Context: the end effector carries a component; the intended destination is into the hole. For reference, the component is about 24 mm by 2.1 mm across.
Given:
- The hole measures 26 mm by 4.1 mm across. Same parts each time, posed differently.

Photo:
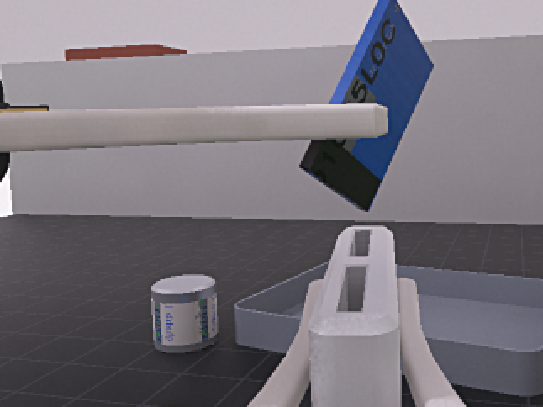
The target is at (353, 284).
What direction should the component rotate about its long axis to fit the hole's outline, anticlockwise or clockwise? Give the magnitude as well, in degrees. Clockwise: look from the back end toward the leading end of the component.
26.0 deg anticlockwise

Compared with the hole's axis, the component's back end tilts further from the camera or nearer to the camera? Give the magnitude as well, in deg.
16.0 deg further

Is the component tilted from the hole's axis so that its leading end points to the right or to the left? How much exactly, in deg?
26.4 deg left
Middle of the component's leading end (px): (336, 192)
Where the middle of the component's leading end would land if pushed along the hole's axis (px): (339, 286)
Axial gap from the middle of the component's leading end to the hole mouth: 17 mm

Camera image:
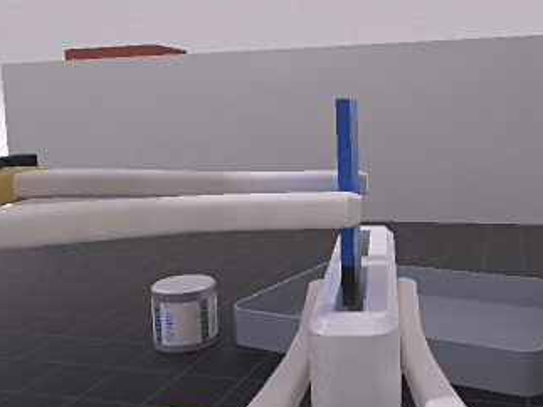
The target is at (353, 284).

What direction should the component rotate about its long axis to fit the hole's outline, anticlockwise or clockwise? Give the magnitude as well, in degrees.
0.0 deg

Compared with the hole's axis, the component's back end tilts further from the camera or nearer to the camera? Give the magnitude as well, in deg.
0.0 deg

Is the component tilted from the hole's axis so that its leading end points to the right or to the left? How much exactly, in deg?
0.0 deg
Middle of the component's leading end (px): (353, 283)
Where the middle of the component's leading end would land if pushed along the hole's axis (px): (353, 284)
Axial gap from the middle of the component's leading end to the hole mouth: 0 mm

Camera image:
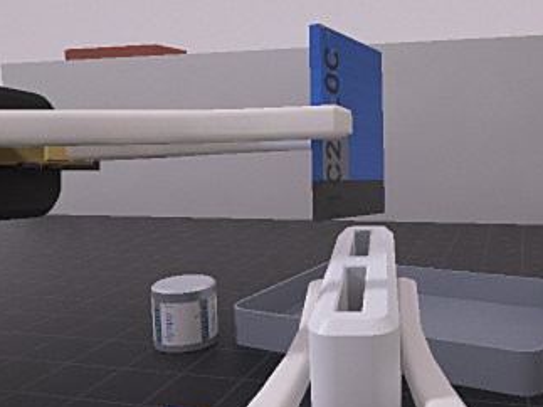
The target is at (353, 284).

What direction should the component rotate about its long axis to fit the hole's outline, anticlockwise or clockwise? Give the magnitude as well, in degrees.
24.0 deg anticlockwise

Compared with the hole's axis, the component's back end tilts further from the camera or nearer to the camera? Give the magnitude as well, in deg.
7.8 deg further

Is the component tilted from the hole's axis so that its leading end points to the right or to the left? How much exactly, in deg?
0.5 deg left
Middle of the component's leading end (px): (352, 216)
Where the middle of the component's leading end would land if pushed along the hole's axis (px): (354, 277)
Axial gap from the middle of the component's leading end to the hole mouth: 11 mm

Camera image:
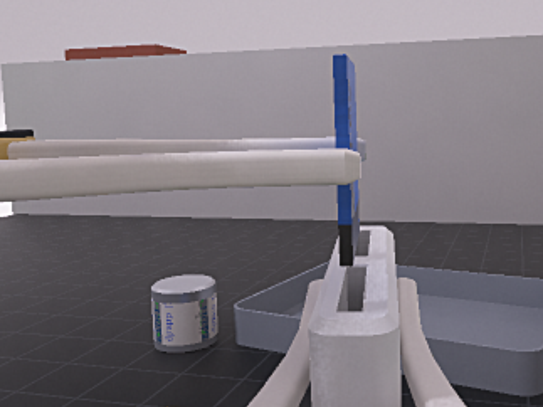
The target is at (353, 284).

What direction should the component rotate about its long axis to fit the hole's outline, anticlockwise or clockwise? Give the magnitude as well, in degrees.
0.0 deg

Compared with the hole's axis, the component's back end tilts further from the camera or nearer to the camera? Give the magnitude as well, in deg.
0.1 deg nearer

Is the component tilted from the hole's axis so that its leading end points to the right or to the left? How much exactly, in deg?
0.0 deg
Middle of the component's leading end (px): (350, 247)
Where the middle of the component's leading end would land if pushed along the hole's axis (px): (352, 285)
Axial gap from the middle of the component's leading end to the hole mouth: 7 mm

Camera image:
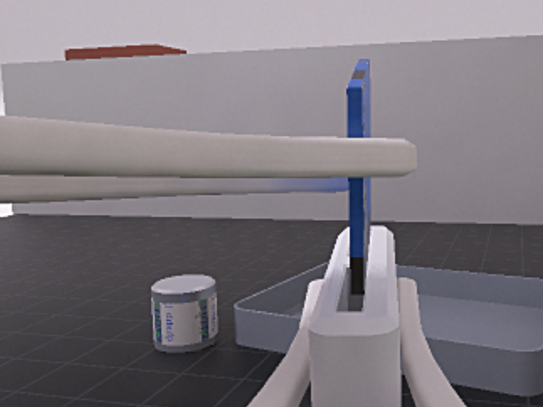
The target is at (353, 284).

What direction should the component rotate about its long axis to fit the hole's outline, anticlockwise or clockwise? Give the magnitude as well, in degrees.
1.3 deg anticlockwise

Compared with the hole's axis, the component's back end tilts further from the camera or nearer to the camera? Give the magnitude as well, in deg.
12.8 deg nearer

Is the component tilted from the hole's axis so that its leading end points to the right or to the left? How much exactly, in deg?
0.8 deg left
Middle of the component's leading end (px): (362, 258)
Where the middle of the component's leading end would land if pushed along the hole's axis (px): (362, 288)
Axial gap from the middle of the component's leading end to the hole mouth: 5 mm

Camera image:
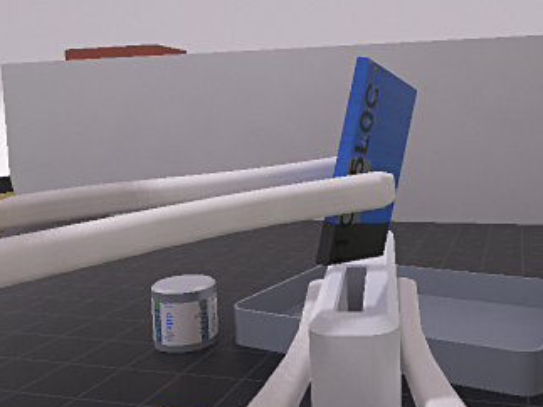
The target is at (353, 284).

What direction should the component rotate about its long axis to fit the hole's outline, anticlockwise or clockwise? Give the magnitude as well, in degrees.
21.5 deg anticlockwise

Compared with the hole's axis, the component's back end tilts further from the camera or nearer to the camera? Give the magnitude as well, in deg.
5.9 deg further

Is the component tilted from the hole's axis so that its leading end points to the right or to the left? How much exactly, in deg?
13.3 deg left
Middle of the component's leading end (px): (352, 259)
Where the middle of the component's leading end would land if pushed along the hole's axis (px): (353, 289)
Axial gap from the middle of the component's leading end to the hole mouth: 5 mm

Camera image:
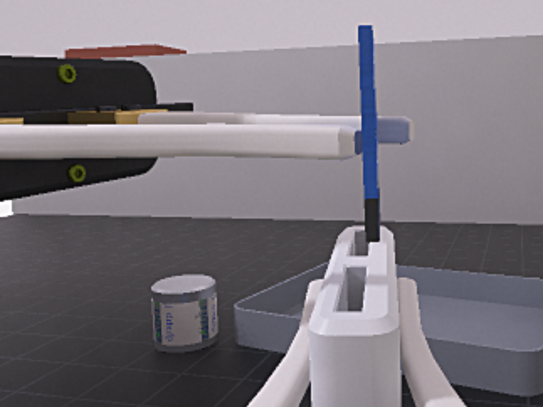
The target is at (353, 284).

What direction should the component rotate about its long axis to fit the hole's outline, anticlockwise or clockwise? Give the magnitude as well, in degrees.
0.1 deg clockwise

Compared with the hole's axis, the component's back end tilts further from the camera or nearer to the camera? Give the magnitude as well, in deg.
3.0 deg further

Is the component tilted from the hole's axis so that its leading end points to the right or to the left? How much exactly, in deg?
0.4 deg right
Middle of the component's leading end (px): (373, 229)
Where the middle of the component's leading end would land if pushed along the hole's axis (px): (375, 288)
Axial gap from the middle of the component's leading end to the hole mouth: 10 mm

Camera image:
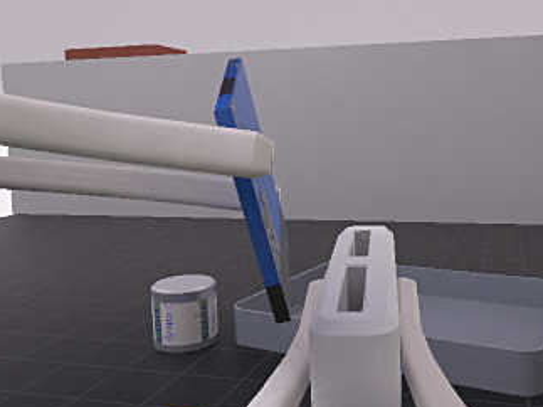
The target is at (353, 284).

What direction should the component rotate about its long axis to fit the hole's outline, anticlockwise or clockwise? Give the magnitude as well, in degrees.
8.0 deg clockwise

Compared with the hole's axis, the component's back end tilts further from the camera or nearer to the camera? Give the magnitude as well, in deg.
18.4 deg nearer

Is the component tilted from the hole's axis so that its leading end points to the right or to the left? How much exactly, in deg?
9.5 deg right
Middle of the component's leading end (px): (282, 274)
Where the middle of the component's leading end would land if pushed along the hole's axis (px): (284, 306)
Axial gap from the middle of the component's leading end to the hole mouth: 5 mm
